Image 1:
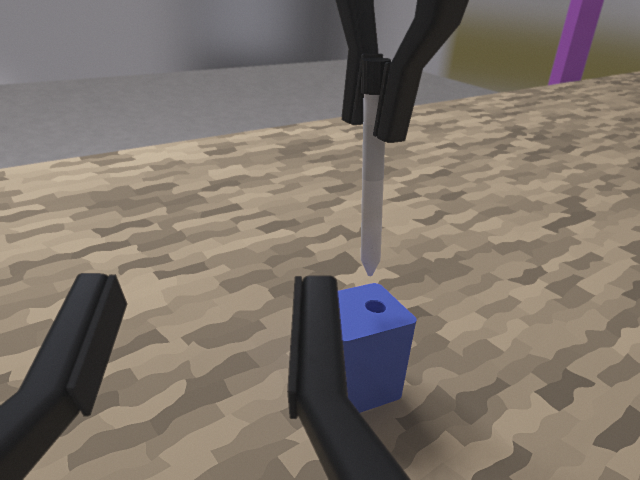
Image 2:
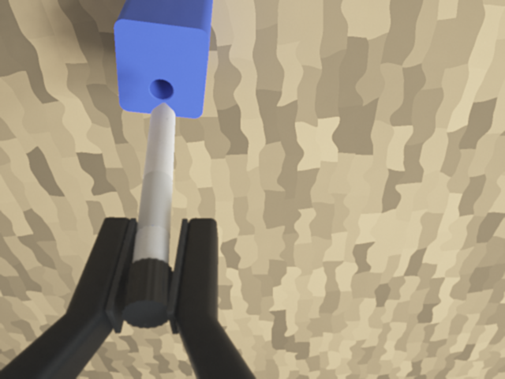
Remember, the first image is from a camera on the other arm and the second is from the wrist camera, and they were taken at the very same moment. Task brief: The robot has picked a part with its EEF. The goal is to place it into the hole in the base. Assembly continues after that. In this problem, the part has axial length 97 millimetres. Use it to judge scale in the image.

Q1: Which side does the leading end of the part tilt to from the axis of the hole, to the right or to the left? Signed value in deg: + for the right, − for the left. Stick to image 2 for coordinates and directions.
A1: -4

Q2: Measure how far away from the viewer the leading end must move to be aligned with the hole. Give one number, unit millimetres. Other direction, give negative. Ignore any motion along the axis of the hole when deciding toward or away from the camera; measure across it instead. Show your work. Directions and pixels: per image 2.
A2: Image 2: leading end at [163, 105], hole at [161, 90]
Image 1: leading end at [370, 275], hole at [375, 306]
Let g be the gap along the axis, d the offset away from image 2's camera, and s the offset to the right in image 2
s ≈ 2.4 mm
In image 2 it looks 5.4 mm out along the axis: 0.54 g + 0.84 d - 0.01 s = 5.4
In image 1 it looks 13.9 mm out along the axis: 0.83 g + 0.25 d + 0.5 s = 13.9
Solving: g = 16.6 mm, d = -4.2 mm
Answer: +4.2

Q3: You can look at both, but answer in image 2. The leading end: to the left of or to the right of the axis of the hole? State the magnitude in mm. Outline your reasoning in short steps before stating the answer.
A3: Leading end at [163, 105], hole at [161, 90]
Gap along the axis ≈ 16.6 mm
Pushed straight in, it lands at [168, 83]
Its miss has a component of 5.8 px to the right
Scale that way ≈ 2.42 px/mm
Offset = 5.8 / 2.42 = 2.4 mm
Answer: 2.4 mm right

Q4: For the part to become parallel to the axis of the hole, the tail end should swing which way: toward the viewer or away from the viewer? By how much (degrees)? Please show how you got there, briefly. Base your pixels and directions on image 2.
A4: Leading end at [163, 105]
50 mm back along its center line: [157, 186]
If it were straight, that would be at [144, 192]
The difference has a component of 8.4 px toward the viewer
At about 2.25 px/mm, that's 8.4 / 2.25 = 3.7 mm
Its tail end leans asin(3.7 / 50) = 4° that way, so its leading end points away from the viewer
Answer: 4° away
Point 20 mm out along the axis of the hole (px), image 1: [381, 270]
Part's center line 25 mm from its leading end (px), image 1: [371, 226]
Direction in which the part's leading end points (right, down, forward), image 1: [0.01, 0.90, 0.43]
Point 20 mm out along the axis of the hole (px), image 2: [154, 116]
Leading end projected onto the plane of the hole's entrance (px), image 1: [366, 304]

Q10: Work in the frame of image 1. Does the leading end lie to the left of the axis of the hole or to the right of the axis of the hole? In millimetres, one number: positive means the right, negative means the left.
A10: -4.9
